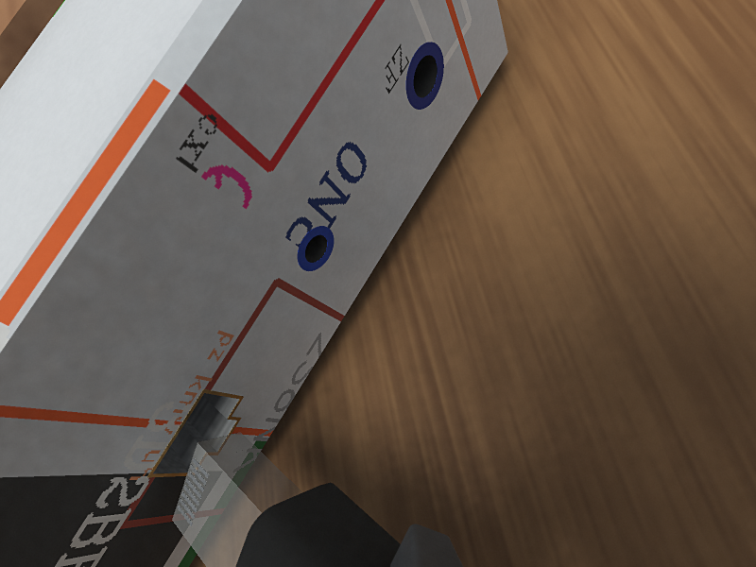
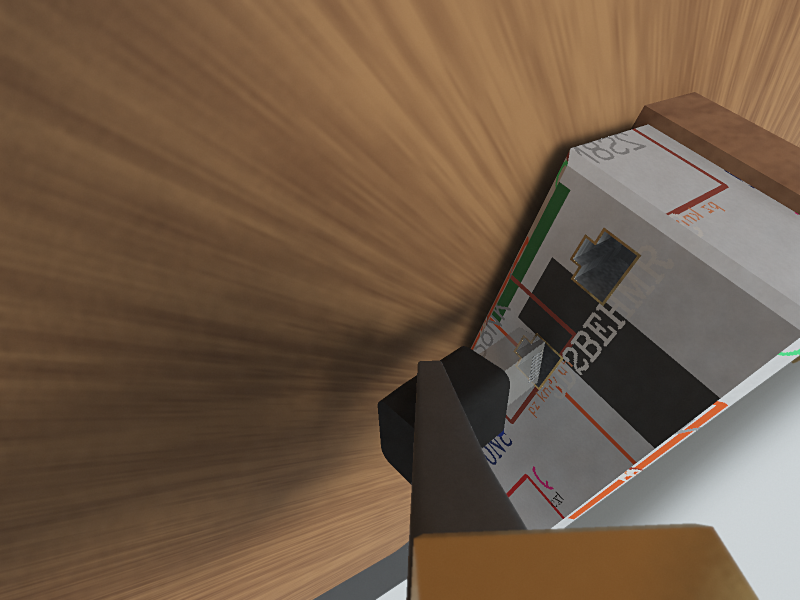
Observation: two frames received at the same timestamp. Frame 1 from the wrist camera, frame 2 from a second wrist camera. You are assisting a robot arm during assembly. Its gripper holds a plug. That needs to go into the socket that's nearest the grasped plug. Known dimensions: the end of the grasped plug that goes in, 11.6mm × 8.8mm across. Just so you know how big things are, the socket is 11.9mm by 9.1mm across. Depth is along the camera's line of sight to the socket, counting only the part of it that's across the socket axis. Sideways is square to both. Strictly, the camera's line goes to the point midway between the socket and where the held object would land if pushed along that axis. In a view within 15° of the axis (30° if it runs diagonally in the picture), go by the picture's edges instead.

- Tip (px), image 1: [206, 473]
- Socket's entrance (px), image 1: [198, 434]
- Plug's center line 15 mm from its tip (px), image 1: [275, 553]
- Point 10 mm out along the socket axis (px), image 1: [242, 481]
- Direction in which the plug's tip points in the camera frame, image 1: [-0.74, -0.38, 0.55]
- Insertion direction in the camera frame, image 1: [-0.75, -0.41, 0.52]
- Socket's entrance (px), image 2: [538, 362]
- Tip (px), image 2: [529, 354]
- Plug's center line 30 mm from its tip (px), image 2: [428, 428]
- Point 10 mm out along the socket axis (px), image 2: [508, 381]
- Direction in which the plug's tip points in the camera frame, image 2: [0.76, -0.39, 0.52]
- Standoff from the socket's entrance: 3.5 mm
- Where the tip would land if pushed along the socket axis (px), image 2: [539, 347]
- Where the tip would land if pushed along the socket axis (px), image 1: [192, 457]

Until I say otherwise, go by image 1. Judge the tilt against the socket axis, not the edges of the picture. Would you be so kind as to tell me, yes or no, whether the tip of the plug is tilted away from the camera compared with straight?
Yes

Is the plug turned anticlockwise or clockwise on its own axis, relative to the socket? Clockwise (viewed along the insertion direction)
Anticlockwise

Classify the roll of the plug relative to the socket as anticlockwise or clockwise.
Anticlockwise

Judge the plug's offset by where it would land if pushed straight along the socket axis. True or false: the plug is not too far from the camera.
False

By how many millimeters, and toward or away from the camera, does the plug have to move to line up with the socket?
3.1 mm toward the camera.

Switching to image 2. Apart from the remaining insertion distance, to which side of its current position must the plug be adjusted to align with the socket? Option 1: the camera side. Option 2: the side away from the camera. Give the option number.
2

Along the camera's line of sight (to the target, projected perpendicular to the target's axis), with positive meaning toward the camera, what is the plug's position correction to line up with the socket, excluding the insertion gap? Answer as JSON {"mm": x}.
{"mm": -3.0}
